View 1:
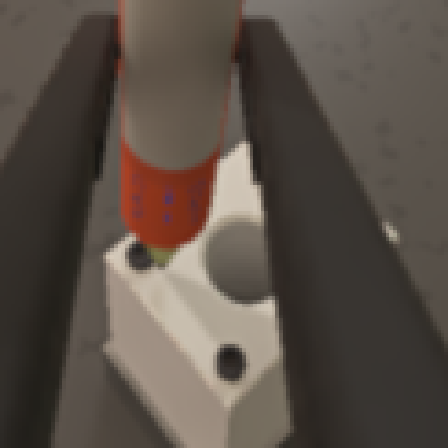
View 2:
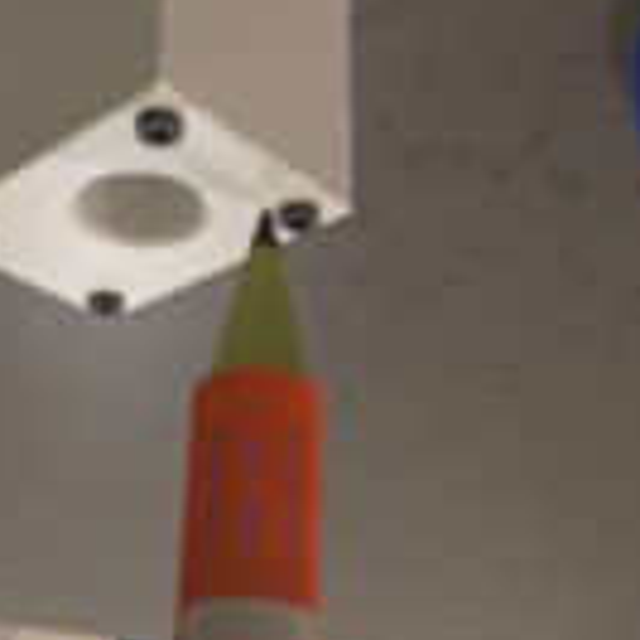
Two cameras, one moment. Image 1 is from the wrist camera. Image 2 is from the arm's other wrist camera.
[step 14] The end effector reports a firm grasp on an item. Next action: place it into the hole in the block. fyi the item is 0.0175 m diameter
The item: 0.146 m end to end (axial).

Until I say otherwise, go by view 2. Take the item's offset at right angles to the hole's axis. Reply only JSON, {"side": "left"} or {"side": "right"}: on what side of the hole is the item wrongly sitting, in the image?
{"side": "right"}
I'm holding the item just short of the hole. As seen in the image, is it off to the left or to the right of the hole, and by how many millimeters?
To the right, 18 mm
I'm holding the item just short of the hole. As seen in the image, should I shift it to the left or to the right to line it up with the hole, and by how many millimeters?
To the left, 18 mm
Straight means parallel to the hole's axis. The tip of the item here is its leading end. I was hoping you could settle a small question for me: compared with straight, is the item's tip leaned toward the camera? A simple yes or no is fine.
No
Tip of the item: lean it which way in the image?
Left
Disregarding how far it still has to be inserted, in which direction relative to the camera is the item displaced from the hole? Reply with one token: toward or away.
toward
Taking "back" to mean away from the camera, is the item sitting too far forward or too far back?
too far forward
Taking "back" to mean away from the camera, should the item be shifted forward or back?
back
